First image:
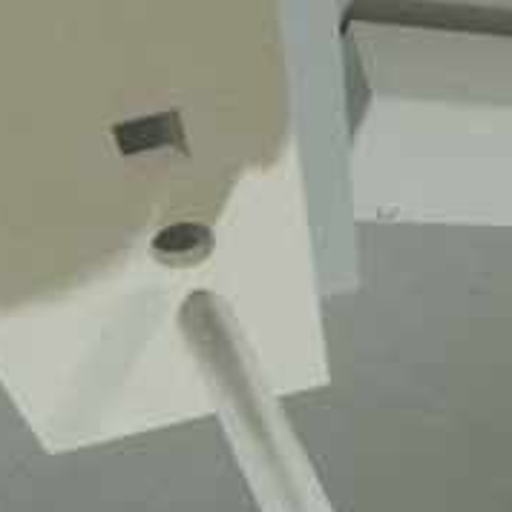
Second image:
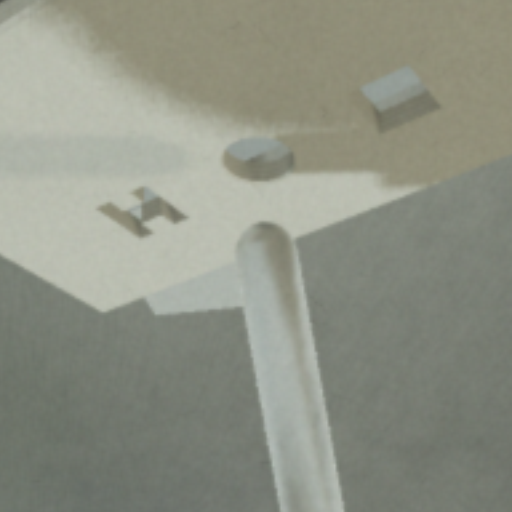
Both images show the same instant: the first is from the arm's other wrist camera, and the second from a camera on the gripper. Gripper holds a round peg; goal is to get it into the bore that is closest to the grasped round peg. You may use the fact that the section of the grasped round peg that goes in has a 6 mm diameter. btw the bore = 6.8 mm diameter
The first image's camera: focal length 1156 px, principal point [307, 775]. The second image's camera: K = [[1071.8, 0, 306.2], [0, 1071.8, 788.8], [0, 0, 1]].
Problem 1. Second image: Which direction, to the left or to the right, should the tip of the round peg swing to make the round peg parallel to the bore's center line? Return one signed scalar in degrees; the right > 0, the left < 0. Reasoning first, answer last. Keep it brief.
Tip at [260, 225]
20 mm back along its center line: [298, 436]
If it were straight, that would be at [262, 432]
The difference has a component of 36.6 px to the right
At about 10.51 px/mm, that's 36.6 / 10.51 = 3.5 mm
Its back end leans asin(3.5 / 20) = 10° that way, so its tip points to the left
=> +10
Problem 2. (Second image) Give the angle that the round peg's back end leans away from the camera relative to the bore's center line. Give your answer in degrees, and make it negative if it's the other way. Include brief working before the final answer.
If it were straight, the round peg would be seen about 60° from end-on
It's seen about 66° from end-on
Its back end leans 66 - 60 = 6° further from the camera, so its tip points nearer to the camera
=> +6
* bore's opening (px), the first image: [183, 247]
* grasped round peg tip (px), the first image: [195, 298]
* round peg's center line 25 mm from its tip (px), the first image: [289, 494]
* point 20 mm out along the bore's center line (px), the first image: [223, 418]
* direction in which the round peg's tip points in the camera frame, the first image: [-0.39, -0.87, 0.30]
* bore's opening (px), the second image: [258, 161]
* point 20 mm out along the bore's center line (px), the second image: [259, 367]
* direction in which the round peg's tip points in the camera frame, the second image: [-0.18, -0.98, -0.06]
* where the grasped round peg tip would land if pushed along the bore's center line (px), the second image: [259, 160]
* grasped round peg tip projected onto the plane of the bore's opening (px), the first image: [182, 246]
